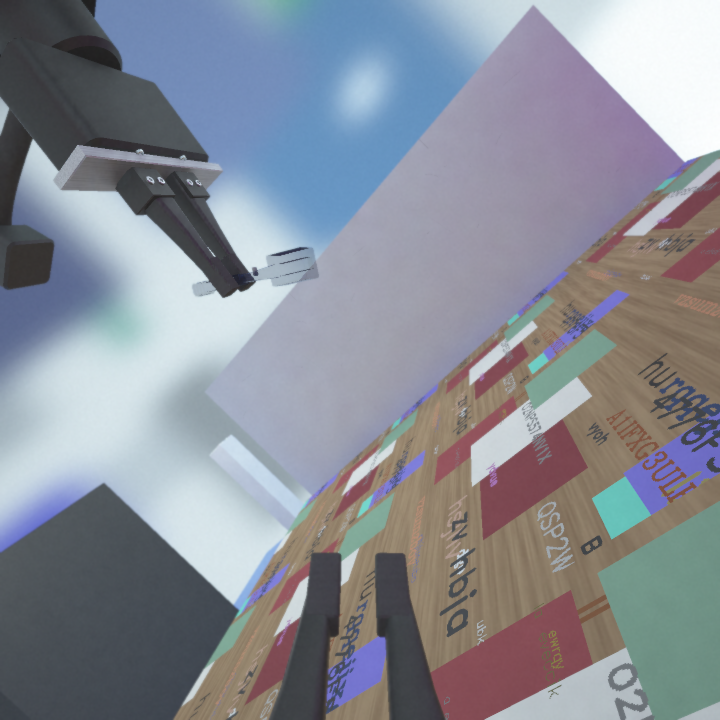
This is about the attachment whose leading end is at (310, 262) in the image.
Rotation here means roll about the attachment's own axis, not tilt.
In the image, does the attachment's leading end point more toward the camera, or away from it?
Toward
